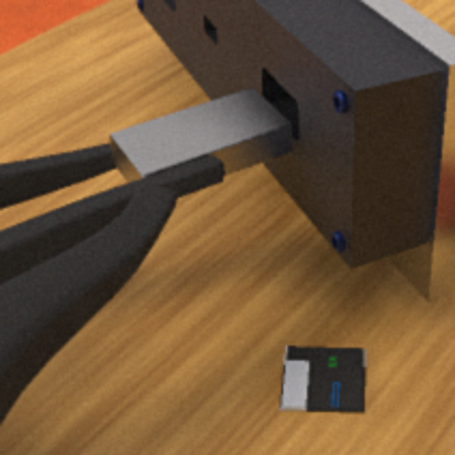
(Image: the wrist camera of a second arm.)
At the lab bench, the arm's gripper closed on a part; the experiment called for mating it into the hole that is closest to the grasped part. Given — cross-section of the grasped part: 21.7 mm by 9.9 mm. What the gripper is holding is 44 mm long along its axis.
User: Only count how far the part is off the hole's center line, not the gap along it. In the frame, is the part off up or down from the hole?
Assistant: down
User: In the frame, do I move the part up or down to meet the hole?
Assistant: up
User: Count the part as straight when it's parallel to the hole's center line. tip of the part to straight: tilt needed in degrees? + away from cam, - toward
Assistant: -5°
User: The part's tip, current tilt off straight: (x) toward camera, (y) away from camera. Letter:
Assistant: y
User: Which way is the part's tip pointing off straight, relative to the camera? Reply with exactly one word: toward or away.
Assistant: away
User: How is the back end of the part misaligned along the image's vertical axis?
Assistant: Tilted down
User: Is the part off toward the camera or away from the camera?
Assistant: away from the camera
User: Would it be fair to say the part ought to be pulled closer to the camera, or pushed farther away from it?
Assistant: pulled
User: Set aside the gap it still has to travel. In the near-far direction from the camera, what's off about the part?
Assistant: It's too far from the camera.
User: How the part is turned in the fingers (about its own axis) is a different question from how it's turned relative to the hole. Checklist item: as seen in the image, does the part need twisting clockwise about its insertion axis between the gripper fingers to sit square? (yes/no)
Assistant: No
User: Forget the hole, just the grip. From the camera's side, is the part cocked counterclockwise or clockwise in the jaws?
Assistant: clockwise
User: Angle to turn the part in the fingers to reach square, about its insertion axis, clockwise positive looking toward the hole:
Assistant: -16°
